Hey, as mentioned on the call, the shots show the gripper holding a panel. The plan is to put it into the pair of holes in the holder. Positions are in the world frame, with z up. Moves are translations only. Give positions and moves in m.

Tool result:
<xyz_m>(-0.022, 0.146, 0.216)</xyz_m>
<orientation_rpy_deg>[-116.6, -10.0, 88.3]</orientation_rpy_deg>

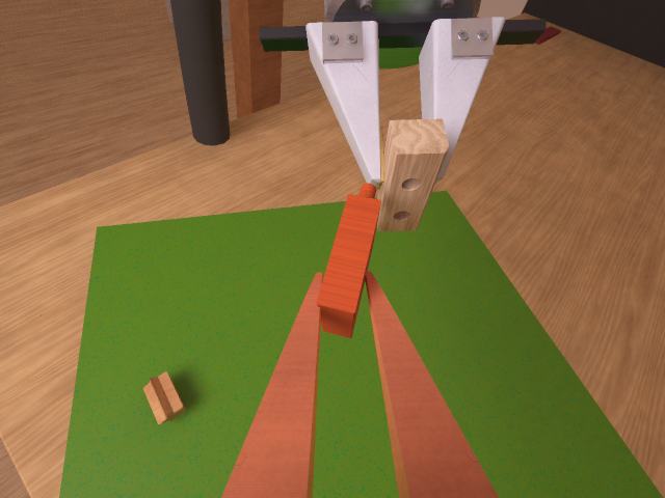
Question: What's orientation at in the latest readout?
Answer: [-116.6, -10.0, 88.3]
